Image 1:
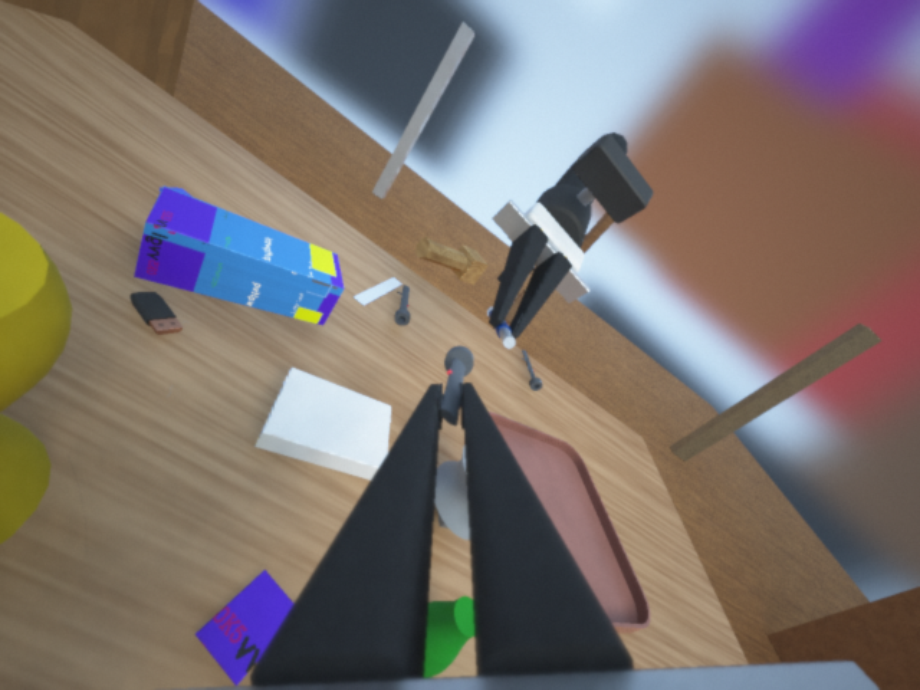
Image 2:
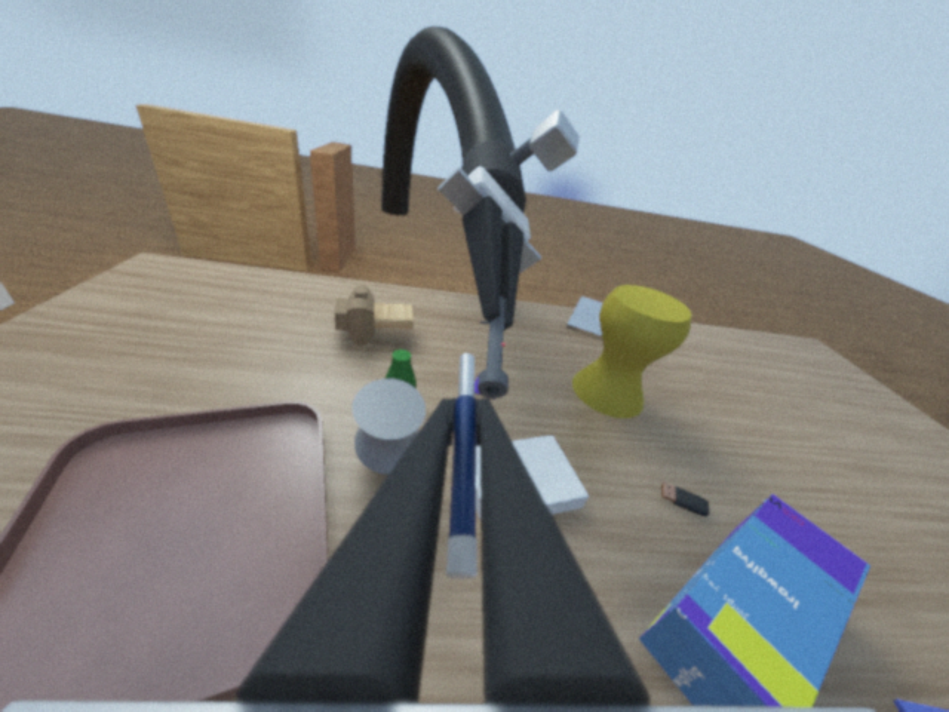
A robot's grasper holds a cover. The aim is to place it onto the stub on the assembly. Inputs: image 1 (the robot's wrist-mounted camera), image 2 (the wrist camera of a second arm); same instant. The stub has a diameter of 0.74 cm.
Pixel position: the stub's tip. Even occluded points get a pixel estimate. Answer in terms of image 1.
[509, 342]
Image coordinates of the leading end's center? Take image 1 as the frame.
[459, 359]
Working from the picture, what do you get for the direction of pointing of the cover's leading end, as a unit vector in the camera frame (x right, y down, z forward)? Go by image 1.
[0.05, -0.25, 0.97]
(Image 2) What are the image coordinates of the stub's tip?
[467, 358]
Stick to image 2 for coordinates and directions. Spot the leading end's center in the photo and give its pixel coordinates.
[492, 390]
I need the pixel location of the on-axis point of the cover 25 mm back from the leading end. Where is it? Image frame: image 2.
[494, 356]
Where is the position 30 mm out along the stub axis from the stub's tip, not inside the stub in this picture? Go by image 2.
[468, 316]
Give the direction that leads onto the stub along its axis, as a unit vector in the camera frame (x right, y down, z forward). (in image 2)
[-0.01, 0.77, -0.64]
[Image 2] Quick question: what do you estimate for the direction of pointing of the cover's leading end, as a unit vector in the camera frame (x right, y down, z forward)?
[-0.08, 0.75, -0.66]
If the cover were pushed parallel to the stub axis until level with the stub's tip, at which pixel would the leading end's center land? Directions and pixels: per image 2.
[492, 391]
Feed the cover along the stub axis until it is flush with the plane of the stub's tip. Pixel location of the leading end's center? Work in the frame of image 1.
[459, 358]
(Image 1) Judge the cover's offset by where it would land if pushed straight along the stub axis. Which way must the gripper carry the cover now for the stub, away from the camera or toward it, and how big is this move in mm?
Toward the camera, 2 mm.
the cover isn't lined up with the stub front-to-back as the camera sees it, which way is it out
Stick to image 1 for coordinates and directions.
back, away from the camera
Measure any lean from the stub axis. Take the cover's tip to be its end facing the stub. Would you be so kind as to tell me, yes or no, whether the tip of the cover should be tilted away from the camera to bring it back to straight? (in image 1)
No
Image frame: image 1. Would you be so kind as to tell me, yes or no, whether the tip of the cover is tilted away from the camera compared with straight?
Yes
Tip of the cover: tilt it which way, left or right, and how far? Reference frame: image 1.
3° to the left
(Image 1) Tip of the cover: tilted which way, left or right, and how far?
3° to the right
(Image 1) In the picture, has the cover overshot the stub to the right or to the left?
It has overshot to the left.
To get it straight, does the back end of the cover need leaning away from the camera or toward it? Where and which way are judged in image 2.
Toward the camera
